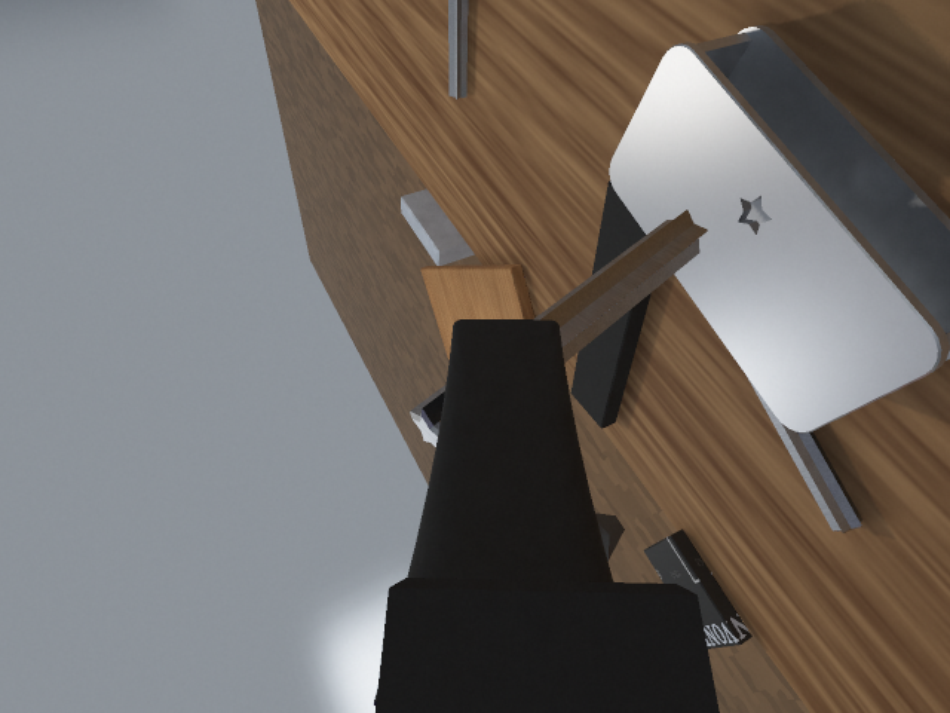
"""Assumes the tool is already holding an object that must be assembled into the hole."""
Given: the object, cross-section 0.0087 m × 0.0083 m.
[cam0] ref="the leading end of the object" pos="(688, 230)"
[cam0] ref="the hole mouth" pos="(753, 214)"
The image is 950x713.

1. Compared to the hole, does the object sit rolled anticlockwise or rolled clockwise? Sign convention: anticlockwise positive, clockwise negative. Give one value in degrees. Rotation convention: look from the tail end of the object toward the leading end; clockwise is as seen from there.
+15
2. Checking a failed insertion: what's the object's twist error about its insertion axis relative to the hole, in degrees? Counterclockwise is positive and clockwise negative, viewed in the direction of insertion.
15°
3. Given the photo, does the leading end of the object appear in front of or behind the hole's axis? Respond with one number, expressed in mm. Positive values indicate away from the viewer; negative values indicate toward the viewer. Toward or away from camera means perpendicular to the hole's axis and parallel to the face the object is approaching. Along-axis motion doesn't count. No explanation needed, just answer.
-17.2
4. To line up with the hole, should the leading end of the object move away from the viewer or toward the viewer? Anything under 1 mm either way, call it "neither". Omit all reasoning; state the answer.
Away
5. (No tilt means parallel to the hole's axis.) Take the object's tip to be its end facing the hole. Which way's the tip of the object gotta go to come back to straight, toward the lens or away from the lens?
Toward
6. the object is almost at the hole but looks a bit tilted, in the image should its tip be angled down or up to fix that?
its tip should be angled down.
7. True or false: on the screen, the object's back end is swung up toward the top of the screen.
False
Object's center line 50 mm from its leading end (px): (496, 380)
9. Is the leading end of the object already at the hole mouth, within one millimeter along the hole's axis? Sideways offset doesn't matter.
No
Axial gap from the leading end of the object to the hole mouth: 34.1 mm
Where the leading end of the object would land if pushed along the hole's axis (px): (815, 183)
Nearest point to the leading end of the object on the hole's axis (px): (637, 258)
